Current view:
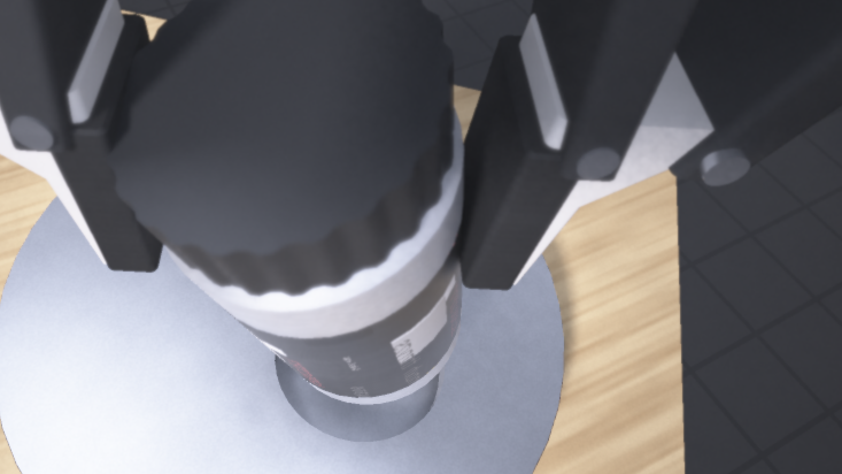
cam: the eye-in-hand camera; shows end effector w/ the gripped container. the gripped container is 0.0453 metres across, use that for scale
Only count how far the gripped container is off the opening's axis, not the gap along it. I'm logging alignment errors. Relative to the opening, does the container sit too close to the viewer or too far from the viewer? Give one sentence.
It sits too far from the viewer.
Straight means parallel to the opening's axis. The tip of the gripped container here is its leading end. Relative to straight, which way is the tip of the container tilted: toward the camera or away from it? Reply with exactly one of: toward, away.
away
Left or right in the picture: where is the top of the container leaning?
Left
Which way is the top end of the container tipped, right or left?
It's tipped left.
